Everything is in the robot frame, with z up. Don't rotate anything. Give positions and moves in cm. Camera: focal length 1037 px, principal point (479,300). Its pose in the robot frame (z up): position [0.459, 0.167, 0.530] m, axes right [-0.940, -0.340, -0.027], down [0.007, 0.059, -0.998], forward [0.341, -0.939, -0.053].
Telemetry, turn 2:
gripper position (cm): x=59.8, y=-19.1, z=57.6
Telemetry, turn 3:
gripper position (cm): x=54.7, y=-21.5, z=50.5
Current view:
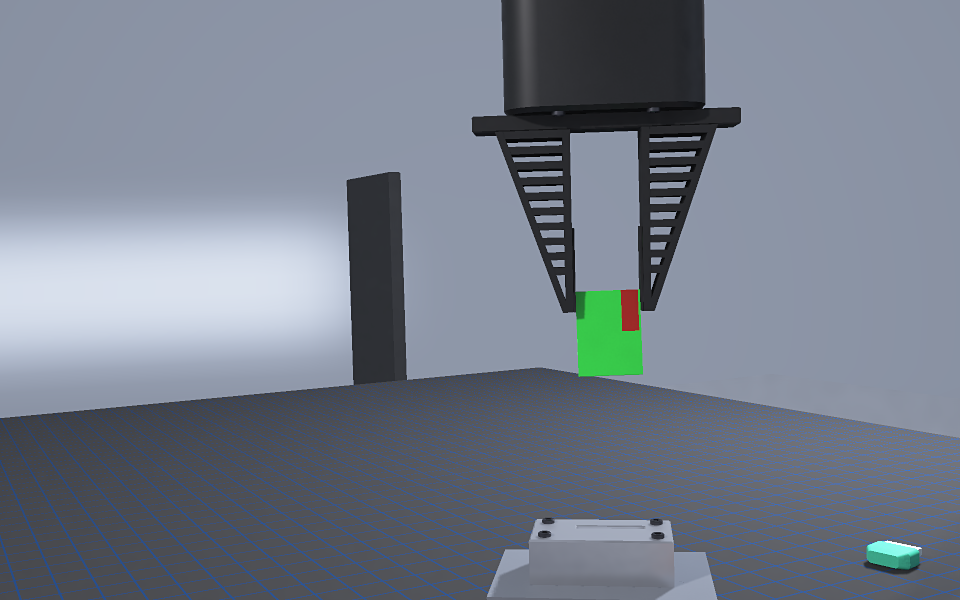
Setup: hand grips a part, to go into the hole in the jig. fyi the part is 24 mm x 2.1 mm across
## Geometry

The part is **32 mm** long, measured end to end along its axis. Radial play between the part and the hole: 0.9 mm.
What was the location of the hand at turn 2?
x=59.8, y=-19.1, z=57.6
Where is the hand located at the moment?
x=54.7, y=-21.5, z=50.5
